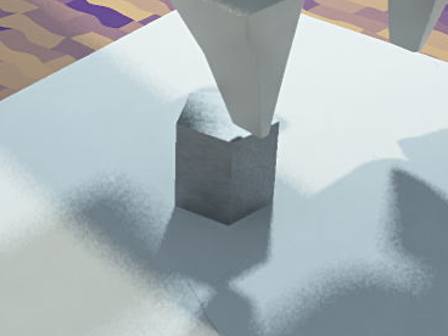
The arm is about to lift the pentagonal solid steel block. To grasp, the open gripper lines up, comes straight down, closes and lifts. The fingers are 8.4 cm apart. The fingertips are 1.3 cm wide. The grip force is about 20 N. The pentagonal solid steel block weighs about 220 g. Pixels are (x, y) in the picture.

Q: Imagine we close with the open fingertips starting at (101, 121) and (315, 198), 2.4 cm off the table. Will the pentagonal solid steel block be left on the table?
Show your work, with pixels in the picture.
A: Way in: clear.
The fingers overlap it by 1.0 cm from their tips.
Width at the pads: 2.6 cm
Once gripped, the pads press on it about 20° from head-on.
Weight: about 220 g
Center of mass: (223, 155), 1.3 cm horizontally from the middle of where it's gripped
The pads can hold that.
Answer: No.
